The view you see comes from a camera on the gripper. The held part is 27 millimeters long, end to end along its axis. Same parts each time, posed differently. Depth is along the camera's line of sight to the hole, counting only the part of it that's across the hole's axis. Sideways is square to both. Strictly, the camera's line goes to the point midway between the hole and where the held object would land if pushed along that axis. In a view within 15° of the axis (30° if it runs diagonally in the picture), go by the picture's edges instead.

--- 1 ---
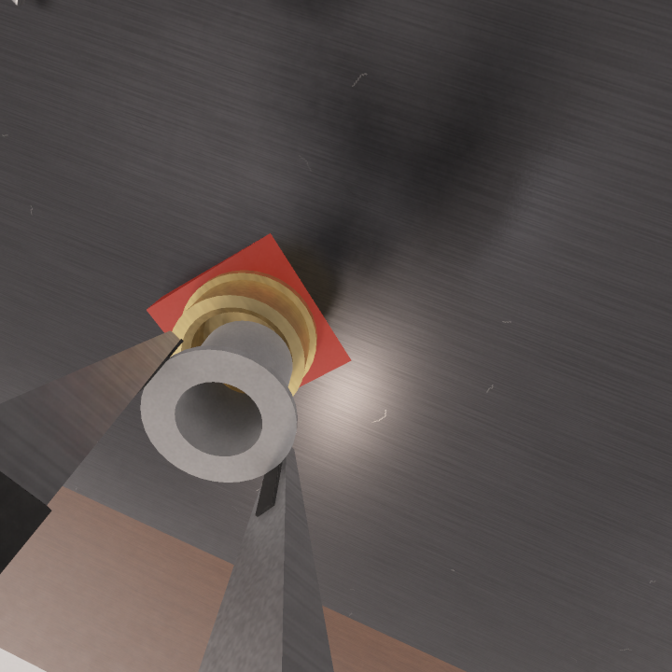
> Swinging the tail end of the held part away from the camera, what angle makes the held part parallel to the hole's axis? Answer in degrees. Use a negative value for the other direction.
0
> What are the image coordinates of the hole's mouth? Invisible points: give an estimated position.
[236, 360]

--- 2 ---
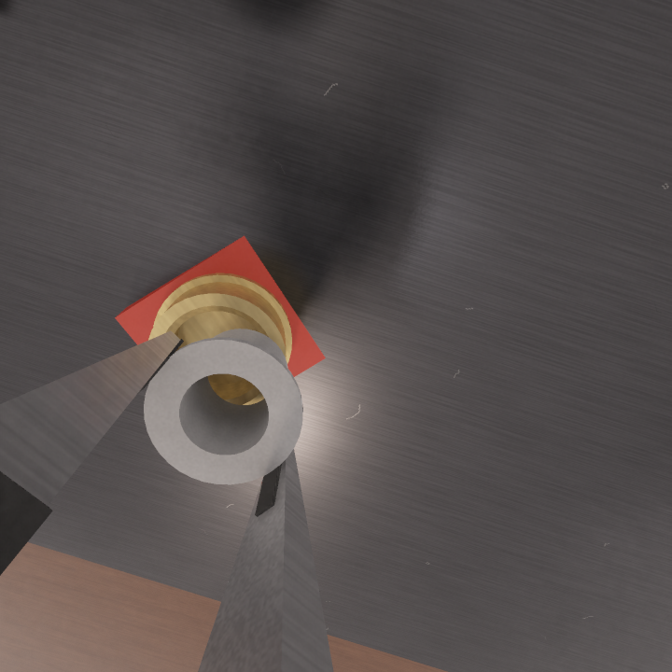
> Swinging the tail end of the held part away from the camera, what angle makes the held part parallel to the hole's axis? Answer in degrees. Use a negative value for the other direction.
+3
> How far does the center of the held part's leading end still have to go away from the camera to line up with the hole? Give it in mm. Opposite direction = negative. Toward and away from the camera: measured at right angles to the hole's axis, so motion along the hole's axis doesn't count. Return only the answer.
-1.6
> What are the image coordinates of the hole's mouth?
[217, 359]

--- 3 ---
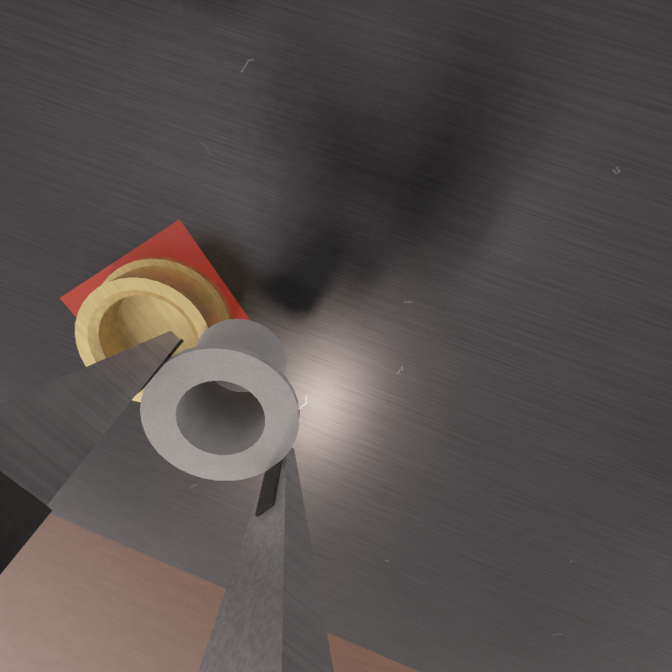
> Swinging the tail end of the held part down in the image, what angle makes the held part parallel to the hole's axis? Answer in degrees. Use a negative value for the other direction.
-2
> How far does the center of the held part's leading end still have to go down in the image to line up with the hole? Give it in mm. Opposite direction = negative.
-4.2
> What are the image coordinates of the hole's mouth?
[144, 344]

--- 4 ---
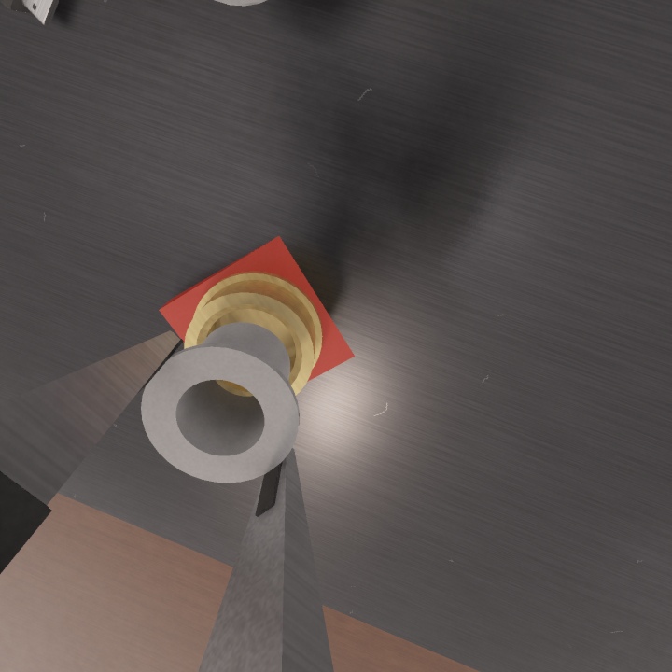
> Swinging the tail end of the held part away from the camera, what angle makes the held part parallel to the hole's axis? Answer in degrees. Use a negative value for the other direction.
0
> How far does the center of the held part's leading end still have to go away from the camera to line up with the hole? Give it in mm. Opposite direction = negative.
0.0
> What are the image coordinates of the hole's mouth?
[249, 354]
